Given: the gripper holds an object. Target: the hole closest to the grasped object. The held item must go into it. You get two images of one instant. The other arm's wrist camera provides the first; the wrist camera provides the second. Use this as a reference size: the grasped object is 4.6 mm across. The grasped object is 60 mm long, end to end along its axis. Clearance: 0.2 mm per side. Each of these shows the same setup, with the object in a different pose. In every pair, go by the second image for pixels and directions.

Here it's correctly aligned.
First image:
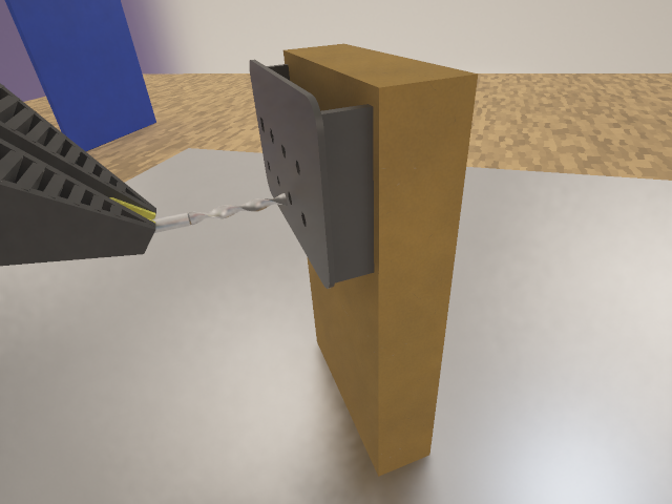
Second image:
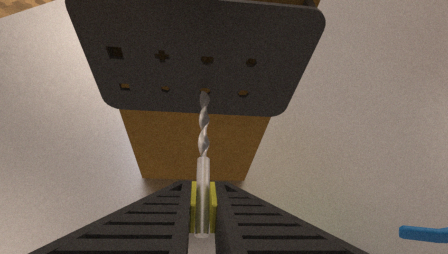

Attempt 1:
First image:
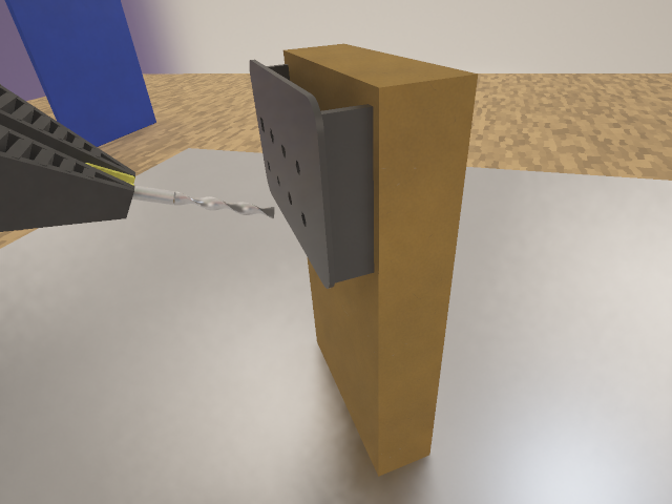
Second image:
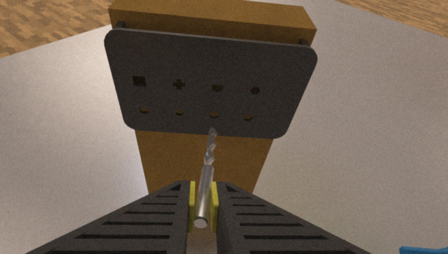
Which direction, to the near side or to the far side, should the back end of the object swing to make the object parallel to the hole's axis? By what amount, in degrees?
20° to the far side
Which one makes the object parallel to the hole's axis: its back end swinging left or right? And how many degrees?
3° right
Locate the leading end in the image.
(213, 130)
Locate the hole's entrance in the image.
(214, 115)

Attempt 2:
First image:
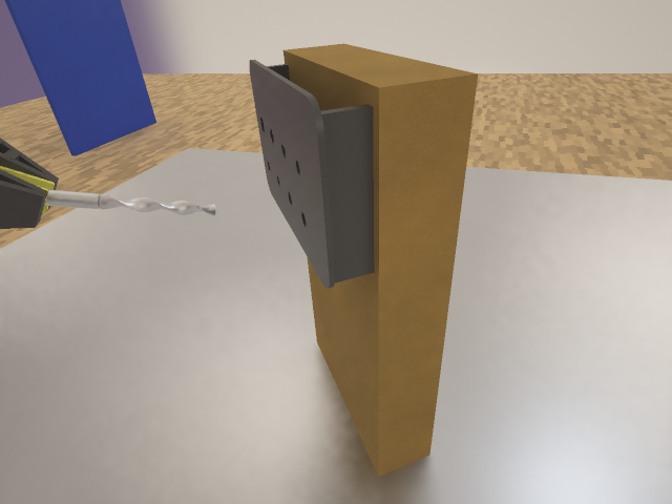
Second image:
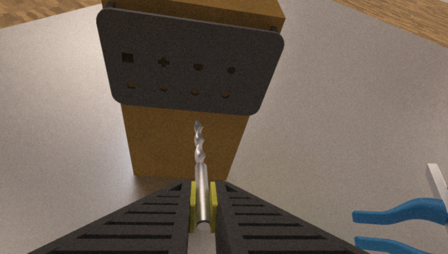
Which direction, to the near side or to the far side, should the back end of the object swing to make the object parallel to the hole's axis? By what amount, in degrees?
18° to the far side
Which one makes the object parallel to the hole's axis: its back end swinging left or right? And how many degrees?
2° left
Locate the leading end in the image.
(198, 123)
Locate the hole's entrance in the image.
(195, 92)

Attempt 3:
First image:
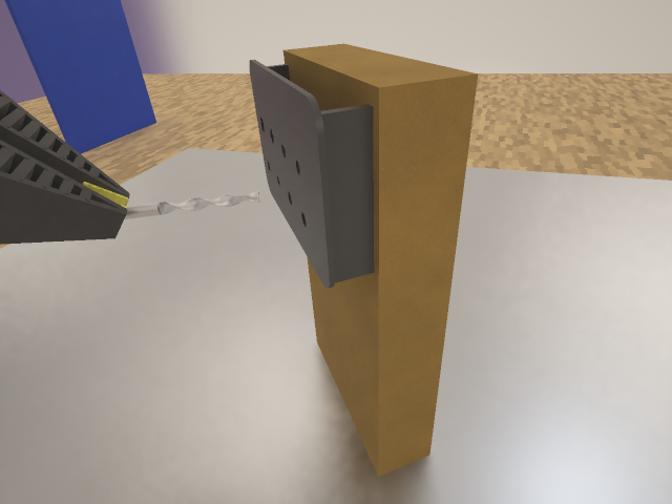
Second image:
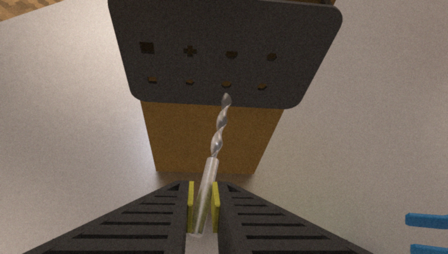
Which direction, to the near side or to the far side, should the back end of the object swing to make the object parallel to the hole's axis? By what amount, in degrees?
2° to the far side
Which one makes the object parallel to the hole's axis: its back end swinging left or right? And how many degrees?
12° right
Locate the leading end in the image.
(227, 96)
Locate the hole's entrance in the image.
(226, 84)

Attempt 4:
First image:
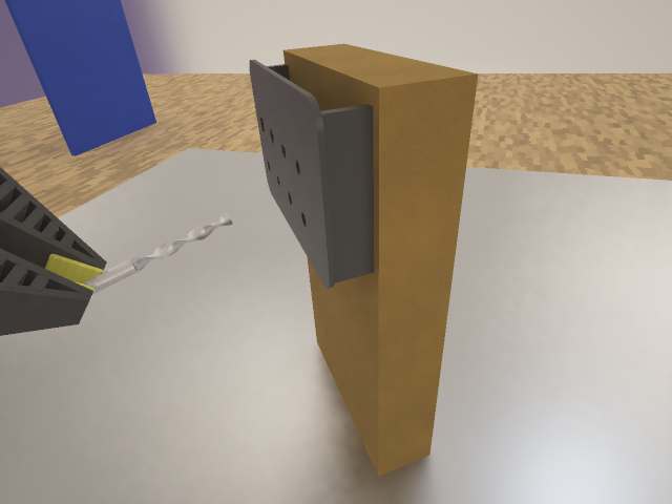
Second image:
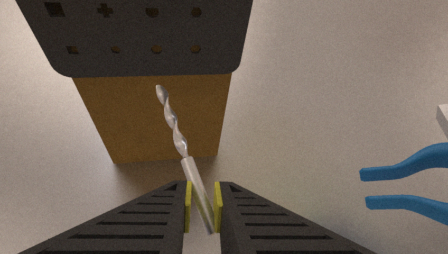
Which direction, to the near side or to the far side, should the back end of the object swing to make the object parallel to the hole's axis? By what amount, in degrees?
8° to the near side
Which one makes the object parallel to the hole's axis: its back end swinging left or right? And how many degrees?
15° left
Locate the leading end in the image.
(160, 87)
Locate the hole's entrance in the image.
(156, 49)
